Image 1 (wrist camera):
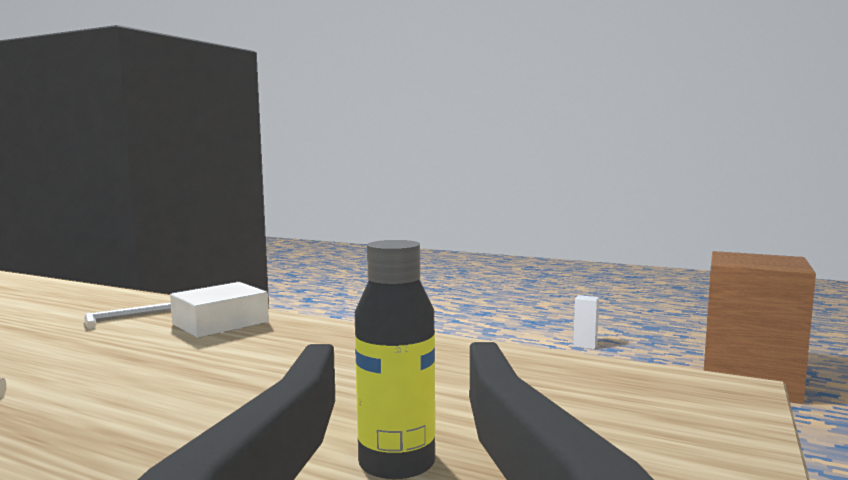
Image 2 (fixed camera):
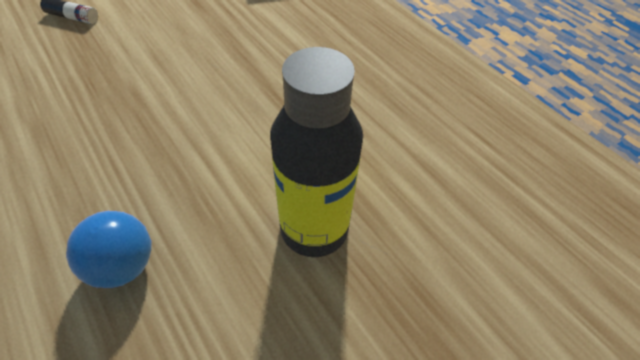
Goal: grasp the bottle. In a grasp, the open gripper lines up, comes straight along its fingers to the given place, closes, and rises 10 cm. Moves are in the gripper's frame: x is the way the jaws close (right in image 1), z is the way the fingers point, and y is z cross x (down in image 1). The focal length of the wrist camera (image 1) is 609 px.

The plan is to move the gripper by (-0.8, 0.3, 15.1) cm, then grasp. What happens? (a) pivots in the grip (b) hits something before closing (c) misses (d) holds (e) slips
d

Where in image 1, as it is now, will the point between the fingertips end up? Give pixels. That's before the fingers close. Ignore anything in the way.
(392, 270)

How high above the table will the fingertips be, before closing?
10.7 cm

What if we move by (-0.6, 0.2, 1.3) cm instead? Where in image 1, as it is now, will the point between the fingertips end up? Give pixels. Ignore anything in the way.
(382, 363)

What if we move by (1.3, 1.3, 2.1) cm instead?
(443, 386)

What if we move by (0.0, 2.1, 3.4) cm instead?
(404, 393)

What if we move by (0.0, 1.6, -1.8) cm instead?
(401, 459)

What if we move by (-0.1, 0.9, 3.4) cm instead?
(402, 361)
